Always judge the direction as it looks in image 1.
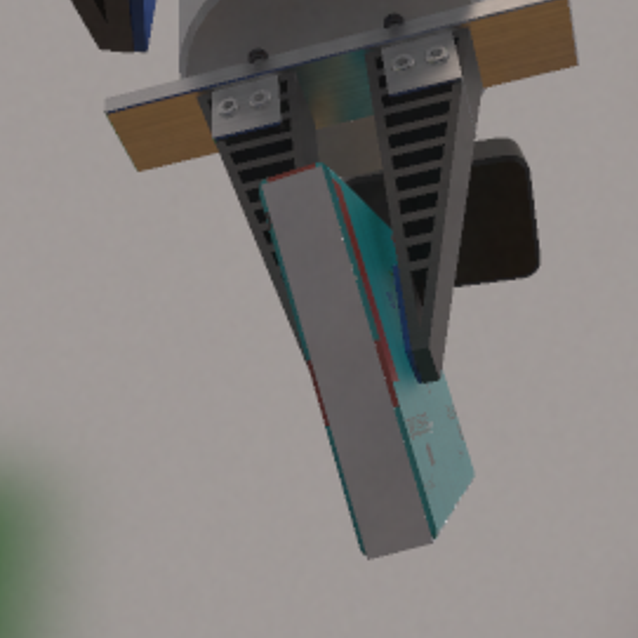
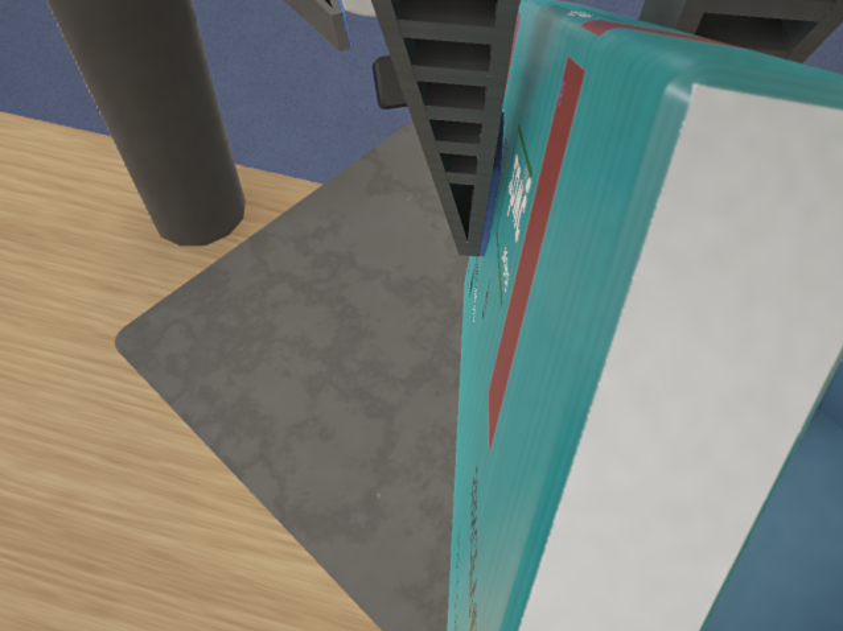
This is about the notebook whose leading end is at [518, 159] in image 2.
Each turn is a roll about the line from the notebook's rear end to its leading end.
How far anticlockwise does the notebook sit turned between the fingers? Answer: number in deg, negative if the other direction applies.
+5
